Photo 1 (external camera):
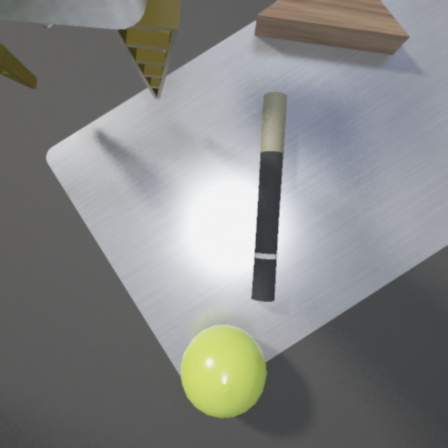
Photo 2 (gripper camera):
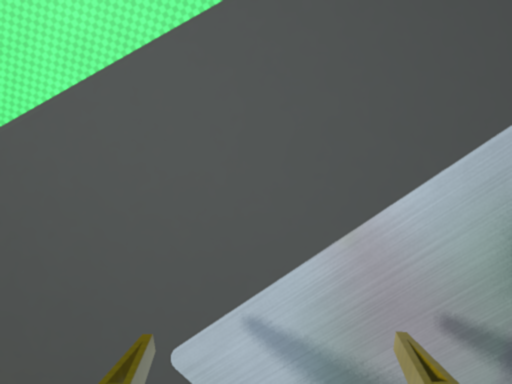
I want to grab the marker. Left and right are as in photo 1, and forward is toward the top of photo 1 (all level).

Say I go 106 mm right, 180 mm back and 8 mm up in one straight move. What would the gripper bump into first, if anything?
The ball
